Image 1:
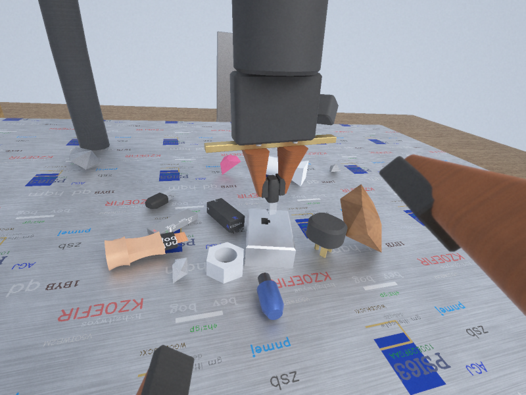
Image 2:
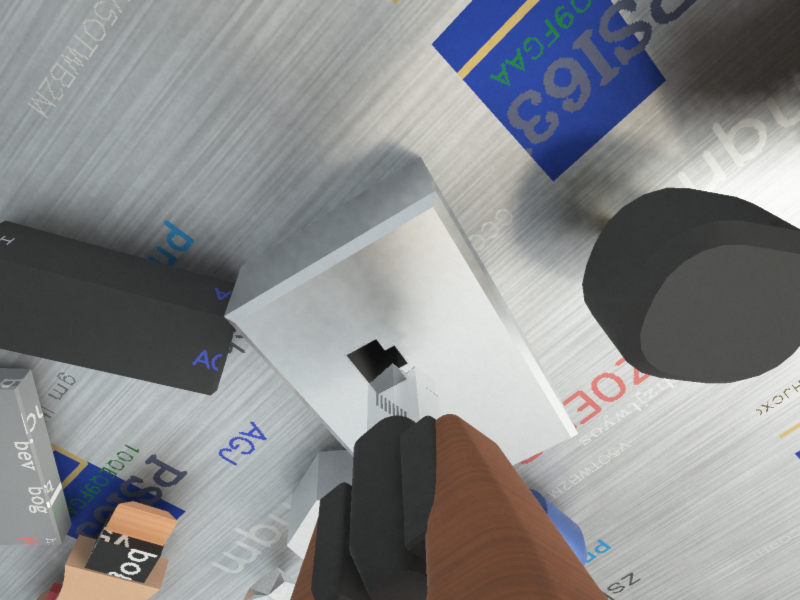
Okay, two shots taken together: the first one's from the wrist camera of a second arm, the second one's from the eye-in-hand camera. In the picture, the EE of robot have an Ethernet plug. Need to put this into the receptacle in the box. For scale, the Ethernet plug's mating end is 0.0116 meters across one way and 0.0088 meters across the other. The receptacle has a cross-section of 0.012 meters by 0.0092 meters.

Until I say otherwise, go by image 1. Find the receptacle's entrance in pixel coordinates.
[264, 221]
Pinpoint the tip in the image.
[270, 211]
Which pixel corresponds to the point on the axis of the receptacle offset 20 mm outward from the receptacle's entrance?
[266, 204]
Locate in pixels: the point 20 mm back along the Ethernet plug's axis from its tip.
[271, 194]
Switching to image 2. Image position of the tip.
[403, 390]
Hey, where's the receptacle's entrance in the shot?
[377, 367]
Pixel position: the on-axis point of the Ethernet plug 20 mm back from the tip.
[409, 476]
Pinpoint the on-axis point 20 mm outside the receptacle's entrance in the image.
[383, 436]
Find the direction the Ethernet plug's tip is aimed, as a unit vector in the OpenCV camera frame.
[-0.04, -0.52, 0.85]
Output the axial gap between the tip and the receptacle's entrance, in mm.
11.5
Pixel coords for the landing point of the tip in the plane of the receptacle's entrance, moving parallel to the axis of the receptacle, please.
[398, 353]
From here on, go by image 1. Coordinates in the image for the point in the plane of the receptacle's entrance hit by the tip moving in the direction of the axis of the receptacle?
[269, 221]
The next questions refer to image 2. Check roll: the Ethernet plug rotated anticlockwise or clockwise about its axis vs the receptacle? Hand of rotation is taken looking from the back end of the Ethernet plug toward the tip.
anticlockwise
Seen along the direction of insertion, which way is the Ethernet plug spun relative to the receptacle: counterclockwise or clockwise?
It's spun counterclockwise.
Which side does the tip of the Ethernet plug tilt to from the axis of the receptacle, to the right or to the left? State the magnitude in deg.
3 deg right
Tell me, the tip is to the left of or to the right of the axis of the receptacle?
right
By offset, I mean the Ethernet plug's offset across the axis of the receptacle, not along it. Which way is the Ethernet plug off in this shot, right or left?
It's off to the right.
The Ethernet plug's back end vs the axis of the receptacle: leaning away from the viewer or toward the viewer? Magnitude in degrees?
2 deg away
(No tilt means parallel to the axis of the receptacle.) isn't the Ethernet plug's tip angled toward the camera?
yes
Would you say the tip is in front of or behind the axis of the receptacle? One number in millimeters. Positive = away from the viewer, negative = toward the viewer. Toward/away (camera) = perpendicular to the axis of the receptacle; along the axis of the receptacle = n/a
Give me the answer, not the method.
-2.7
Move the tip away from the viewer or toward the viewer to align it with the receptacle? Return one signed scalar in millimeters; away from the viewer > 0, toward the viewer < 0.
+2.7
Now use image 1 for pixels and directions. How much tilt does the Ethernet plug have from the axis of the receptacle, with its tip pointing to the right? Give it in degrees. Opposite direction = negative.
+3
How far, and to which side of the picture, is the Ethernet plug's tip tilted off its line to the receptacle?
3° to the right
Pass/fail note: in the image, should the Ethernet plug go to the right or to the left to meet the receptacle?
To the left
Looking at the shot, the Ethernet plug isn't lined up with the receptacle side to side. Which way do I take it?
Left
